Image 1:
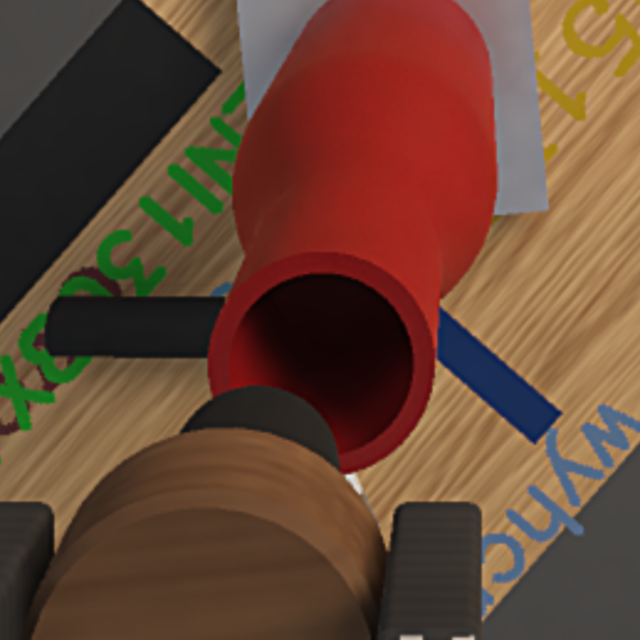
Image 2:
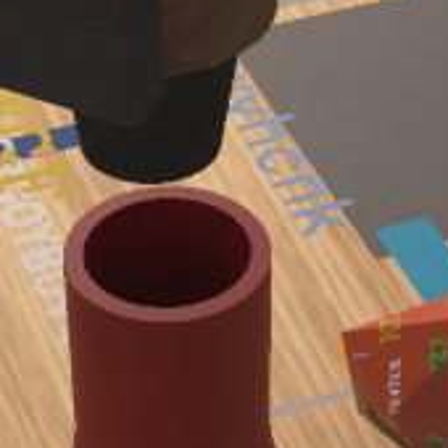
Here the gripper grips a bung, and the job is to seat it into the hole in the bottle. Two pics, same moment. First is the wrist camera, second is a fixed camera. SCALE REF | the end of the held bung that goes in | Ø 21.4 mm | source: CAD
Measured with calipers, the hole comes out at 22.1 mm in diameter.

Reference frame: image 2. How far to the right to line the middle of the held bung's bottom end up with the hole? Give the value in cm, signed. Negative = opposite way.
0.16
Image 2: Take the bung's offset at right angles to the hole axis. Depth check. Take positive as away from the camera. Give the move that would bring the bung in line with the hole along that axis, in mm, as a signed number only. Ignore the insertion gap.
+4.2
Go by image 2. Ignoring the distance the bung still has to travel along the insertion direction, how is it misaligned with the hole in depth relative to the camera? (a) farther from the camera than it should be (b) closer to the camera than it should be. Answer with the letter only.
b
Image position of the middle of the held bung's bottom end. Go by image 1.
[255, 468]
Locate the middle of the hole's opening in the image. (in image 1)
[321, 364]
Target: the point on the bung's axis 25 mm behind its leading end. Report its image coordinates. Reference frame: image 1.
[213, 633]
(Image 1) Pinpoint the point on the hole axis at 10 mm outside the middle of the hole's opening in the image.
[311, 406]
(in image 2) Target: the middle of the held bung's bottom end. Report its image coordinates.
[150, 140]
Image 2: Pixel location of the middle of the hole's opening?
[167, 251]
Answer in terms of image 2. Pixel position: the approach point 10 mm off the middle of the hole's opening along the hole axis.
[165, 191]
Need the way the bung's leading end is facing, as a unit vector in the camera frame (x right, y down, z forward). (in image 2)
[-0.01, 0.81, 0.59]
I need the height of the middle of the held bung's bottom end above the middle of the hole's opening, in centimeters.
2.13 cm
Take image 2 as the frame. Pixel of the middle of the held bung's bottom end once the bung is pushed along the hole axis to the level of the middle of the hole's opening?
[155, 272]
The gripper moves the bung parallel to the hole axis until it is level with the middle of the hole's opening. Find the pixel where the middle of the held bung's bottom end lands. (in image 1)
[284, 371]
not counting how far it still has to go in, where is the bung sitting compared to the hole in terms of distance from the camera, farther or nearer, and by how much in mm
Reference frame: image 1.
farther, 1.9 mm
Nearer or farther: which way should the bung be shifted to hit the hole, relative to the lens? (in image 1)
Nearer
